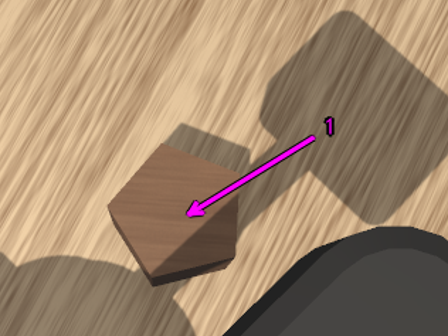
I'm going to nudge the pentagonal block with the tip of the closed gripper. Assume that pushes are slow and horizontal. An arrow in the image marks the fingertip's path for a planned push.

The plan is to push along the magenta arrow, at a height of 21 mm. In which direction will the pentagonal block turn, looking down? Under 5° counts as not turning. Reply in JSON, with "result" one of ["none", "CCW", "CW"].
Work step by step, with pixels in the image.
The push goes from (312, 137) to (189, 213).
In the image, it goes mostly left.
The center of mass is at (177, 220).
The push's line passes through the center of mass.
Pushing left, through the center of mass, slides it with almost no turn.
Answer: {"result": "none"}
